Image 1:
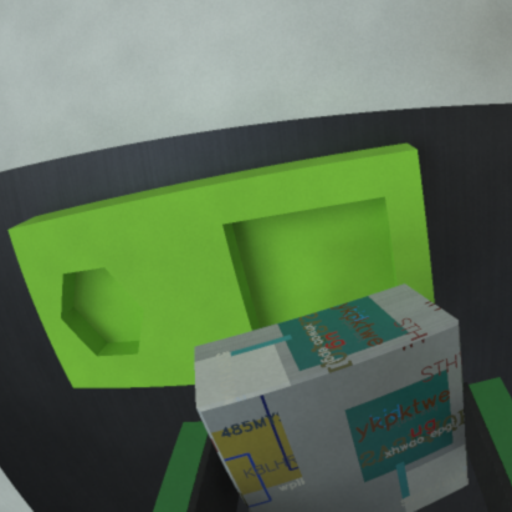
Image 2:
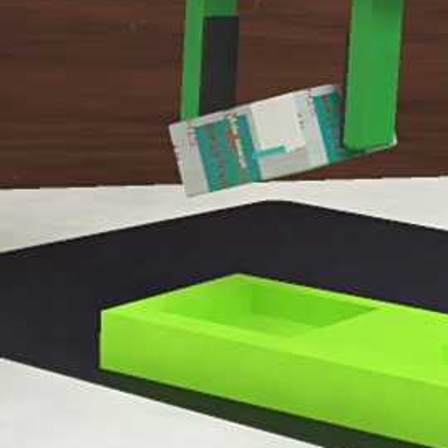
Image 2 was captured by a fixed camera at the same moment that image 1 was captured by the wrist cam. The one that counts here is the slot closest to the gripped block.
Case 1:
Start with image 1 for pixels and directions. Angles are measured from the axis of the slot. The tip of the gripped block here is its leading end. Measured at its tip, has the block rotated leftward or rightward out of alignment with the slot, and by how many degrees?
Leftward, 17°
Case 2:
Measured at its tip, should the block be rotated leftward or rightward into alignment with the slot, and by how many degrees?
Rightward, 17°
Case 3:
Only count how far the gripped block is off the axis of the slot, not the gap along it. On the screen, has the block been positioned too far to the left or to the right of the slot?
It has been positioned too far to the right.
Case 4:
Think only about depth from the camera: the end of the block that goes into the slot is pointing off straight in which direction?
Away from the camera
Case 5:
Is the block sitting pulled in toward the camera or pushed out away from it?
Pushed out away from the camera, 10 mm.
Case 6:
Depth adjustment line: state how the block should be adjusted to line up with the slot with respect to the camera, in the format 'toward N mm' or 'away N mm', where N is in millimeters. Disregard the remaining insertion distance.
toward 10 mm
